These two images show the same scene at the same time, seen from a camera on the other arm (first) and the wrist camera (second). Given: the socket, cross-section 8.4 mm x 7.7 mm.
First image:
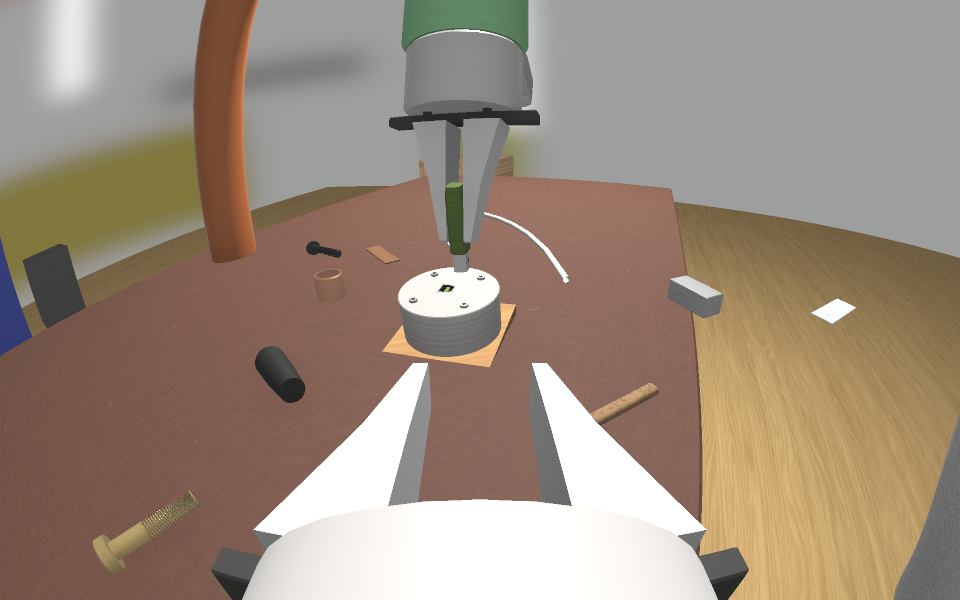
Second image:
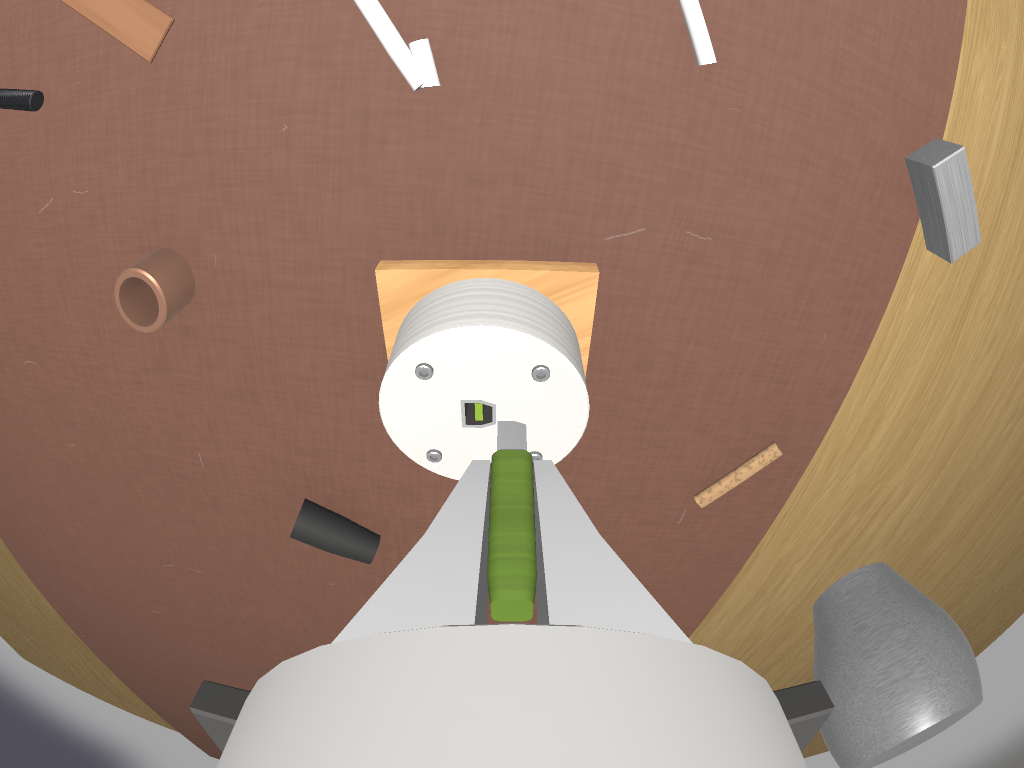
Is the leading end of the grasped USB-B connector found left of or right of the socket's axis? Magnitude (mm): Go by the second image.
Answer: right, 9 mm
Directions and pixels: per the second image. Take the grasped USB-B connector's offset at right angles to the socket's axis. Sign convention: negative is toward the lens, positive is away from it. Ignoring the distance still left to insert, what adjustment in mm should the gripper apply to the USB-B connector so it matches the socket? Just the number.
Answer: 5
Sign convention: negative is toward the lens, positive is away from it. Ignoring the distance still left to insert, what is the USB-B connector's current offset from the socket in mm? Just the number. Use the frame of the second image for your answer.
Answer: -5
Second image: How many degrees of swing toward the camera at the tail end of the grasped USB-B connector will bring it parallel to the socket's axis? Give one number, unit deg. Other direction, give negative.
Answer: 0
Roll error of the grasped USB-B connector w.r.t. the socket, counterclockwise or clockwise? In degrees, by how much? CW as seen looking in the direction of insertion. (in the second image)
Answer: counterclockwise, 1°
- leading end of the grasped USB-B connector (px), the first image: (462, 269)
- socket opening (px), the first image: (446, 288)
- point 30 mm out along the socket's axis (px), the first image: (441, 241)
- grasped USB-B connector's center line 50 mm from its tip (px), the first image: (454, 186)
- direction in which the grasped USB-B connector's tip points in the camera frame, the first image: [0.06, 0.86, 0.50]
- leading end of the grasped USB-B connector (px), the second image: (512, 431)
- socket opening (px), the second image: (478, 414)
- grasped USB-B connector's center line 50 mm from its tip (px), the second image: (511, 607)
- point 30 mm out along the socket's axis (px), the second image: (472, 498)
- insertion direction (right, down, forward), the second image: [0.00, -0.63, 0.78]
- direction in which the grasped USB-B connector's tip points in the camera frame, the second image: [0.00, -0.63, 0.78]
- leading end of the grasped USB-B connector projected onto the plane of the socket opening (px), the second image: (512, 403)
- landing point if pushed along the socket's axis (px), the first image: (463, 286)
